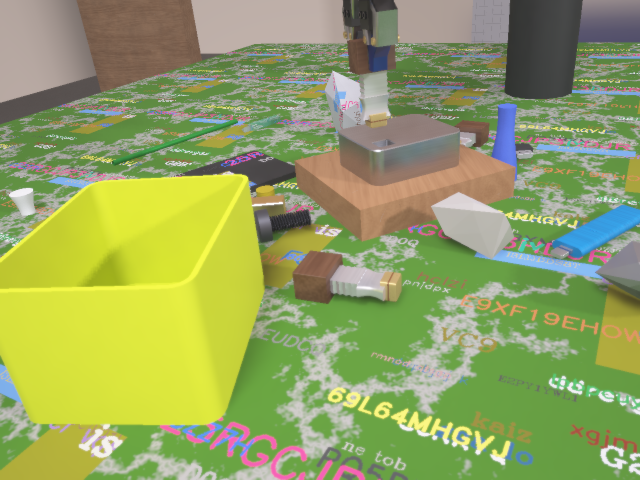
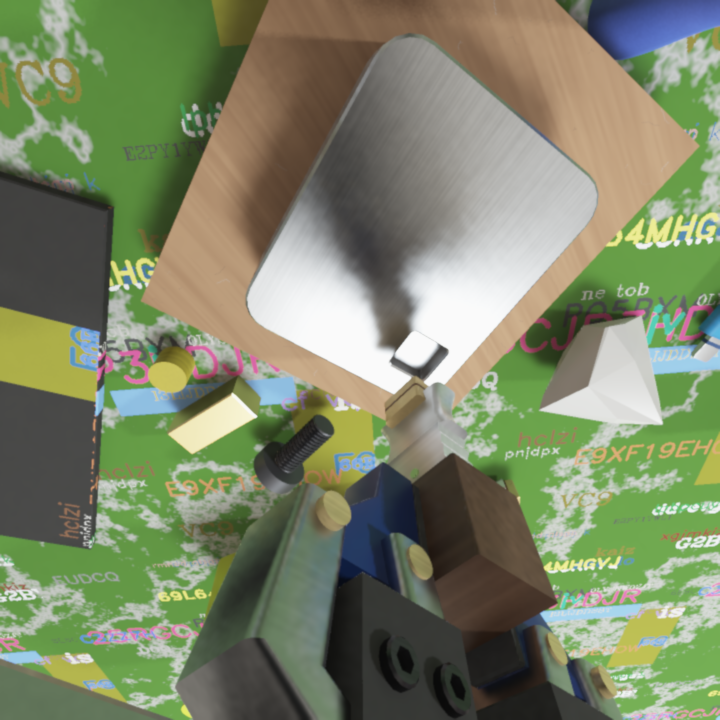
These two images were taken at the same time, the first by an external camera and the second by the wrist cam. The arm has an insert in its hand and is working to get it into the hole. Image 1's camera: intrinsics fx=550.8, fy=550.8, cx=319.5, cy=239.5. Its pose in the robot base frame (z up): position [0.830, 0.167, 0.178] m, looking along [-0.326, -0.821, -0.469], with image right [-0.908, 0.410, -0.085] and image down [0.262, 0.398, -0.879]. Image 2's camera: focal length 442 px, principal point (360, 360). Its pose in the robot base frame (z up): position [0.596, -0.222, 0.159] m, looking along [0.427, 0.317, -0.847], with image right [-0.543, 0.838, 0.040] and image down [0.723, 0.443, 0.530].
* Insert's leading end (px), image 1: (376, 125)
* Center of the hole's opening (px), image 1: (383, 142)
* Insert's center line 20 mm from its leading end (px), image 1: (374, 96)
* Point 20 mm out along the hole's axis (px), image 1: (382, 115)
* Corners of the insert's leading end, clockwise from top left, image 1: (365, 125), (380, 122), (387, 125), (371, 128)
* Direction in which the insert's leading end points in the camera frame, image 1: [0.11, 0.90, 0.43]
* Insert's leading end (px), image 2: (414, 400)
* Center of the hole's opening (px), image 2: (418, 357)
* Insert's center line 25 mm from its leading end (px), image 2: (426, 467)
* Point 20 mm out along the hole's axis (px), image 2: (430, 399)
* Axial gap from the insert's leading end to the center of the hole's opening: 14 mm
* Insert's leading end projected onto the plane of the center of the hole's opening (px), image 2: (407, 371)
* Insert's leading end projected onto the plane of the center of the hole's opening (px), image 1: (376, 144)
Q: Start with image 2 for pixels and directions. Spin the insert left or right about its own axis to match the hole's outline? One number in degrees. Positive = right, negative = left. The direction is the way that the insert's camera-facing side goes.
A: -7
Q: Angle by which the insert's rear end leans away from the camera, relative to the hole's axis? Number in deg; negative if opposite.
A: -2
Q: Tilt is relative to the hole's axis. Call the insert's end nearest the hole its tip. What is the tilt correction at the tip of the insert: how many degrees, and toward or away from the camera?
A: 2° toward the camera
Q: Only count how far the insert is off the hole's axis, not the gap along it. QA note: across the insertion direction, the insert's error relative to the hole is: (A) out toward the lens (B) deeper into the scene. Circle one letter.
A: B
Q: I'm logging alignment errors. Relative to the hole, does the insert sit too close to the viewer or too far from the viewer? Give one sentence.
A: It sits too far from the viewer.
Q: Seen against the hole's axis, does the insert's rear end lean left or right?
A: Left
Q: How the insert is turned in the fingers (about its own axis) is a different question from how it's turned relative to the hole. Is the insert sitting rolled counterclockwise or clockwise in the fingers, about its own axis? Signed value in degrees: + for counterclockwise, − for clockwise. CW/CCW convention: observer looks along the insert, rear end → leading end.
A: 3
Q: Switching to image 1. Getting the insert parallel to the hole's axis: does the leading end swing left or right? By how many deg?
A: 2 degrees left
